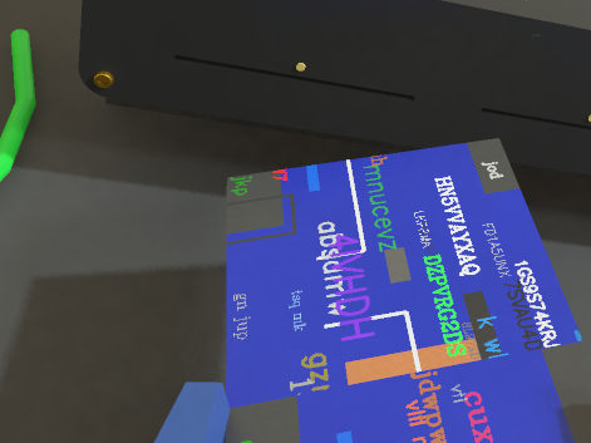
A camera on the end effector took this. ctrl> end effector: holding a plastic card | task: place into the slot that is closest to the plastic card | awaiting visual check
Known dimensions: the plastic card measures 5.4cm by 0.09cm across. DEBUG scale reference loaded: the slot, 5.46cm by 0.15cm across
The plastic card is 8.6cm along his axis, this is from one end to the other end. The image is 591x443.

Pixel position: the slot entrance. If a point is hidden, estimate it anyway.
[298, 78]
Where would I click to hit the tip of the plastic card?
[366, 158]
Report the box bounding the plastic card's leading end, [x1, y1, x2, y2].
[234, 138, 492, 179]
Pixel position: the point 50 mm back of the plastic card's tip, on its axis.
[407, 357]
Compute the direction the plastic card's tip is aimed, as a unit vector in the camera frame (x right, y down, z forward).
[-0.22, -0.53, 0.82]
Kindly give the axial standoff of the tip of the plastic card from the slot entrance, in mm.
32.7 mm
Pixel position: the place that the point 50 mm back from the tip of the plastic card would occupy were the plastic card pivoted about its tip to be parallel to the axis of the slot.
[366, 374]
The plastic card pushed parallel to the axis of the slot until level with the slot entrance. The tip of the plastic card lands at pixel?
[366, 62]
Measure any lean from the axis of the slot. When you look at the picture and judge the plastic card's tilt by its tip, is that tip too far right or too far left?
The tip is too far left.
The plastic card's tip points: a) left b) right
a
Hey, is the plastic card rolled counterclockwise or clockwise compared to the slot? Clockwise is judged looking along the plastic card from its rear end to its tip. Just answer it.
counterclockwise
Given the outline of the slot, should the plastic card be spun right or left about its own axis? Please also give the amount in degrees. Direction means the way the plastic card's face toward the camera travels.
right, 16 deg
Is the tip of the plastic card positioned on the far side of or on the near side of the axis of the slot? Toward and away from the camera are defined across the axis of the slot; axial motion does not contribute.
near side
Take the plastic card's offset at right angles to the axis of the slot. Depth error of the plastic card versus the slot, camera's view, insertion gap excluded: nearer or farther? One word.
nearer
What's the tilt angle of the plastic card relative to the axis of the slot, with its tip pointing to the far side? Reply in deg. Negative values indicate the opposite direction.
4
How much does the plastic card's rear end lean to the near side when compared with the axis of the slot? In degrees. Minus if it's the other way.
4
